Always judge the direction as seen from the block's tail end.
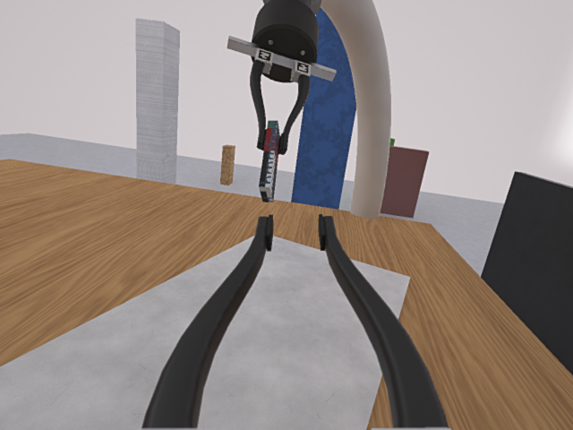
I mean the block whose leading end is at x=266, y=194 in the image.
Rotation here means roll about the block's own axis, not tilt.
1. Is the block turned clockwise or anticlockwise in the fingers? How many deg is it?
21° clockwise
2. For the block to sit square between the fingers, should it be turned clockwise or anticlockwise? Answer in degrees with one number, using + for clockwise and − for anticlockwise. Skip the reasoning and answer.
-21
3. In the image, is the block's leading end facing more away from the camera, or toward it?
toward
